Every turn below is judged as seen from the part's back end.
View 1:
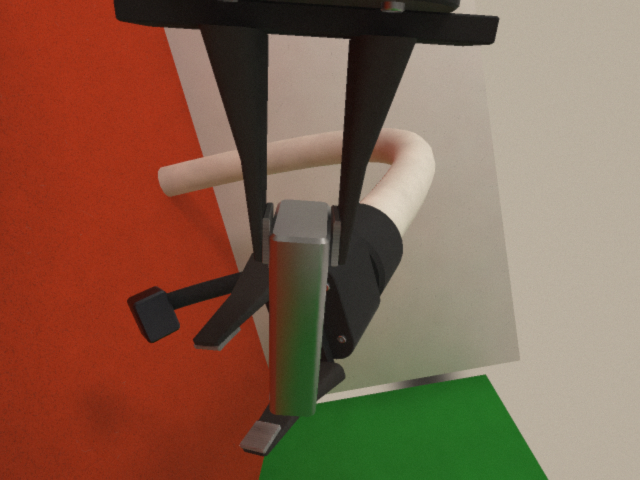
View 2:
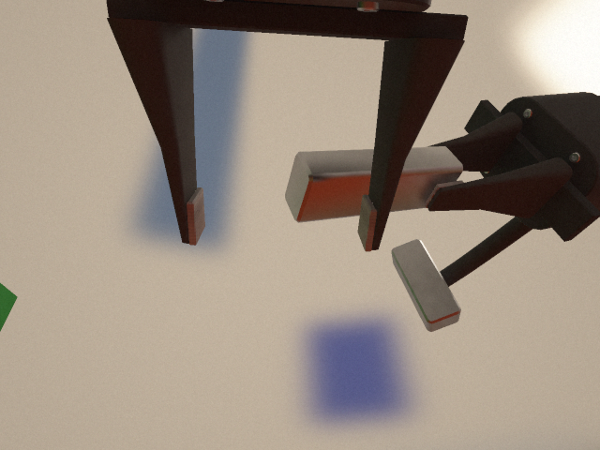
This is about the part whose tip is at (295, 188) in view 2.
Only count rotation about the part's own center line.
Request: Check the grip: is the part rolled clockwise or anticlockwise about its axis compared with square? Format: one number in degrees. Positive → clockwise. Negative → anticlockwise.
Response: 3
